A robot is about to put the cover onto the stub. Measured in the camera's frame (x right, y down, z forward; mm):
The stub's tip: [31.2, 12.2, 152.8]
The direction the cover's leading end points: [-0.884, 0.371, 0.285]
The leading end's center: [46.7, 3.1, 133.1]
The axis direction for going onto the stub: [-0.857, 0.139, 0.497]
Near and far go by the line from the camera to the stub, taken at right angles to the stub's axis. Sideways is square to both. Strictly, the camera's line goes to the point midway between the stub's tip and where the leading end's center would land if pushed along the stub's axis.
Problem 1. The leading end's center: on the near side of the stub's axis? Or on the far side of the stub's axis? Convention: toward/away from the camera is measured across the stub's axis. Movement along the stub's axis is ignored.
Near side
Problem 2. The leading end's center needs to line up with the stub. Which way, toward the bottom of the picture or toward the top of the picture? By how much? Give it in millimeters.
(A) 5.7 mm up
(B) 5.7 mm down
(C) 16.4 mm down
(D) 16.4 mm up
B
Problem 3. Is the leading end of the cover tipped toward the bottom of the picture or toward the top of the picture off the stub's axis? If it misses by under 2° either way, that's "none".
Down
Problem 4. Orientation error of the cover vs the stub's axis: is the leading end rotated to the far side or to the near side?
Near side
